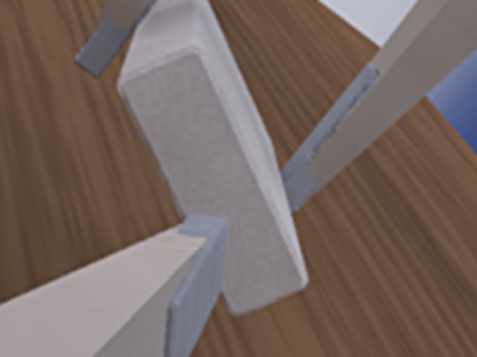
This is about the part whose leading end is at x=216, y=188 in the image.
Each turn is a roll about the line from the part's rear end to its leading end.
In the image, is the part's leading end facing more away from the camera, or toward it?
Toward
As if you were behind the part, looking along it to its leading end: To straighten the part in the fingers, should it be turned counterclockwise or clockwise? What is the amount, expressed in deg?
Clockwise, 28°
